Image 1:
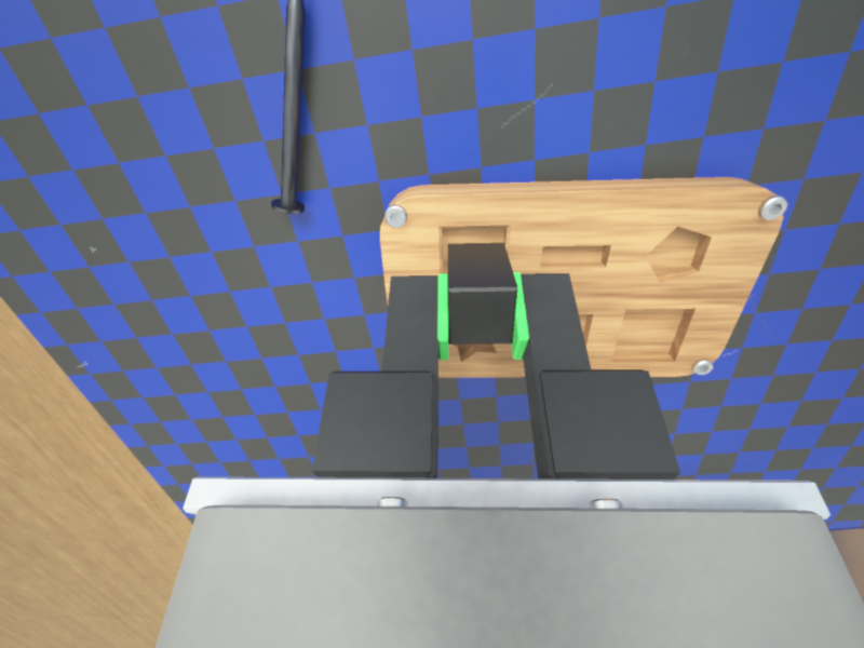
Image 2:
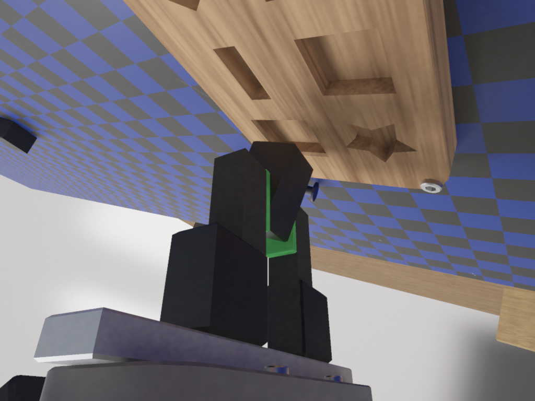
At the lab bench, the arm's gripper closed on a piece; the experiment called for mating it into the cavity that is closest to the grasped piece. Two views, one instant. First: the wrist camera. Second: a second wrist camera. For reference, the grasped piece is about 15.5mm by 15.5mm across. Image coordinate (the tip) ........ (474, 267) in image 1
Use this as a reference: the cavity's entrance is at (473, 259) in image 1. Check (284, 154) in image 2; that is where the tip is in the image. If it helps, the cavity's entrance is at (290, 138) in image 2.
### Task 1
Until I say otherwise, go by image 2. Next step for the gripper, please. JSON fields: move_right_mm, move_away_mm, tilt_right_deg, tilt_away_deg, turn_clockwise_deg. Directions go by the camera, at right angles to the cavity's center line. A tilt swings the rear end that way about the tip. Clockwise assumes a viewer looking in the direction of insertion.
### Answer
{"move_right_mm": 0.0, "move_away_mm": 0.0, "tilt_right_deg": 0, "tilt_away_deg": 0, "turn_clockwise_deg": 0}
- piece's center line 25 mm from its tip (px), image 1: (481, 314)
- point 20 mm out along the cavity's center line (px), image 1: (477, 291)
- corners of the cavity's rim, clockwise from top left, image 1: (441, 229), (507, 228), (503, 286), (443, 287)
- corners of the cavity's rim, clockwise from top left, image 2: (254, 121), (304, 122), (325, 155), (279, 152)
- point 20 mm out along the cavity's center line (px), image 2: (269, 192)
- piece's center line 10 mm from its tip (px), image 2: (273, 180)
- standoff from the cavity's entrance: 6 mm
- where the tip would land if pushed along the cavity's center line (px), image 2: (290, 138)
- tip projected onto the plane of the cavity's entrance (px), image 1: (473, 259)
